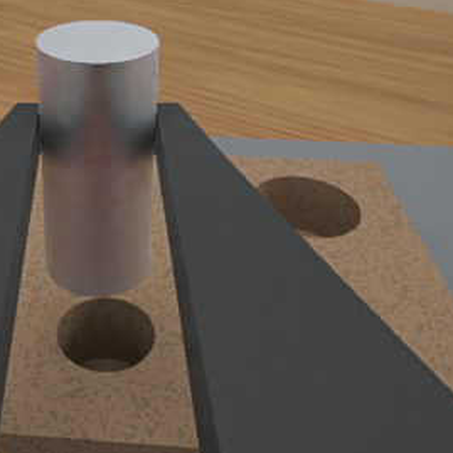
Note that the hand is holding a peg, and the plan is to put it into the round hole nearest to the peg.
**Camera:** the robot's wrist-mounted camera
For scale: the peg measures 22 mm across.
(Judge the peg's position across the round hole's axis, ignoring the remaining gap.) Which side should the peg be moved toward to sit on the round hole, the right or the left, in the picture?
right
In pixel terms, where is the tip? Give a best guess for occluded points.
(97, 260)
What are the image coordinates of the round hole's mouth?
(106, 332)
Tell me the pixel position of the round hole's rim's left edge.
(56, 332)
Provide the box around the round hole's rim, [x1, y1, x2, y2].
[56, 297, 155, 372]
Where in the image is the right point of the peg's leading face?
(149, 261)
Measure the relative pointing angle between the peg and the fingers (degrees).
90.7 degrees
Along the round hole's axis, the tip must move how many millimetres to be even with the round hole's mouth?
20 mm
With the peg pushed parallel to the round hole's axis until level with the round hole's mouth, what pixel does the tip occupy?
(97, 332)
